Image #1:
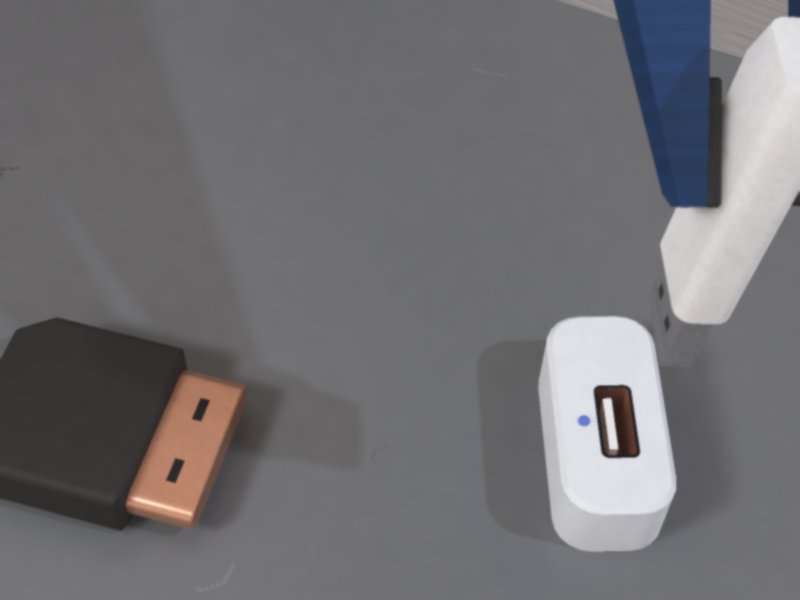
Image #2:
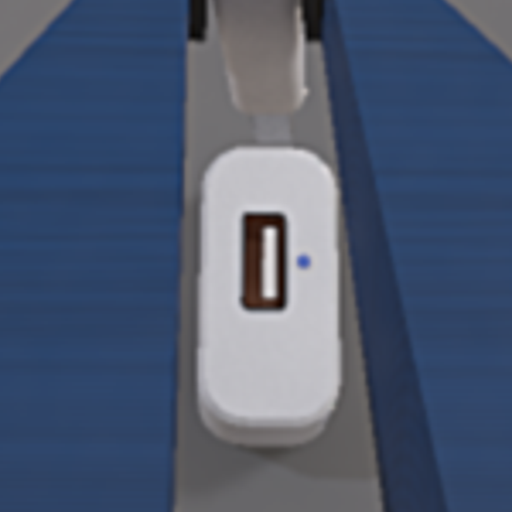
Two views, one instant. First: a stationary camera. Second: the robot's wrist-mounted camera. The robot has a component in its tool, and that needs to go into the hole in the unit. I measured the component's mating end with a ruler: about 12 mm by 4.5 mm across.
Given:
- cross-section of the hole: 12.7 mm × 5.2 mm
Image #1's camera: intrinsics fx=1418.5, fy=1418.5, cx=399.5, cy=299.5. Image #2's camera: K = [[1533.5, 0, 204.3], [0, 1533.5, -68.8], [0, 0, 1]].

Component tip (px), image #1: (668, 331)
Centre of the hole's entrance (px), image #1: (616, 421)
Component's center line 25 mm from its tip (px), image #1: (723, 219)
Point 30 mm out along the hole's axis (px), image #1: (646, 318)
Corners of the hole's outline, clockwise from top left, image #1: (596, 388), (627, 387), (637, 454), (605, 455)
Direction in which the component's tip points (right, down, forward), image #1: [-0.12, 0.58, 0.81]
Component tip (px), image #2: (274, 95)
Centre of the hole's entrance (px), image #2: (263, 261)
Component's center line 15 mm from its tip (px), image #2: (266, 42)
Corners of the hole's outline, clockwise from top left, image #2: (245, 215), (283, 216), (283, 307), (244, 307)
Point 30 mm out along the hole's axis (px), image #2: (274, 189)
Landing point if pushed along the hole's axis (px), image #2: (261, 201)
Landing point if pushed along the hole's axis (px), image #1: (625, 465)
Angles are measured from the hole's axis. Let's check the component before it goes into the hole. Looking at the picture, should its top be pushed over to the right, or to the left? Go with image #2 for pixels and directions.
Right
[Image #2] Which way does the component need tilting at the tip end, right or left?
Left
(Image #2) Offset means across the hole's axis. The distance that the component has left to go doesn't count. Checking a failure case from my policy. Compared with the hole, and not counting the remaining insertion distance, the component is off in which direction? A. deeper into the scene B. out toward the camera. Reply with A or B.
A
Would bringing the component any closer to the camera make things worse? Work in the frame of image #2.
No
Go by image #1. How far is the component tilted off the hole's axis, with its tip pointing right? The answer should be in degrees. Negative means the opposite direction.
-5
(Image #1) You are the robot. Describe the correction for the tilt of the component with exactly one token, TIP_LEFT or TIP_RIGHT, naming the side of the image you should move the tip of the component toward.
TIP_RIGHT
